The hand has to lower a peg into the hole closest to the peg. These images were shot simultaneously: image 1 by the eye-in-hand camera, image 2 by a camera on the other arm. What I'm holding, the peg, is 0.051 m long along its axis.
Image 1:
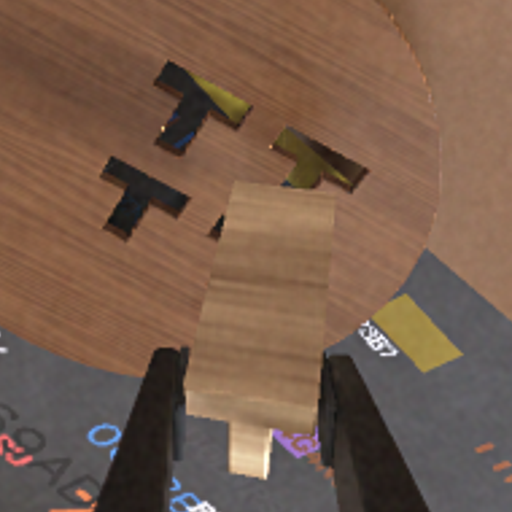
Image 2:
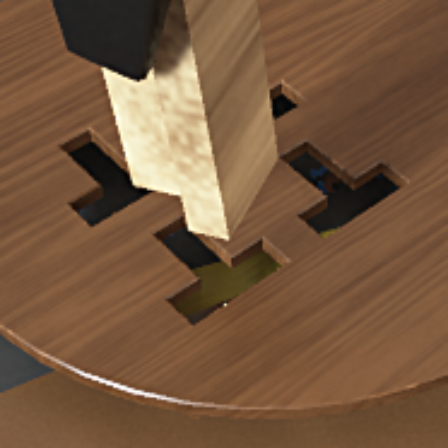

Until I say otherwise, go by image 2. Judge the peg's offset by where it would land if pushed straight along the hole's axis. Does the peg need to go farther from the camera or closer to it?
Closer to the camera, by 3.8 mm.
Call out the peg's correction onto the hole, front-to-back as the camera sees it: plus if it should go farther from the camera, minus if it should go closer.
-3.8 mm
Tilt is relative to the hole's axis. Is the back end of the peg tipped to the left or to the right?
left
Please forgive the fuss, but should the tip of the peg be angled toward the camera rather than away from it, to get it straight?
No
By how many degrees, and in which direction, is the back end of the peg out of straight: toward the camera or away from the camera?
4.6°, away from the camera
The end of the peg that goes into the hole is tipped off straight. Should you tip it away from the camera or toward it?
away
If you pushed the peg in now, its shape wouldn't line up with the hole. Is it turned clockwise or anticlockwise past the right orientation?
It's turned anticlockwise past it.
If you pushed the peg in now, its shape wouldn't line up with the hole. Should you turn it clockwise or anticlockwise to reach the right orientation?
Turn it clockwise.
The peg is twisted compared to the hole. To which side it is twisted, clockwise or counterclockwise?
Counterclockwise
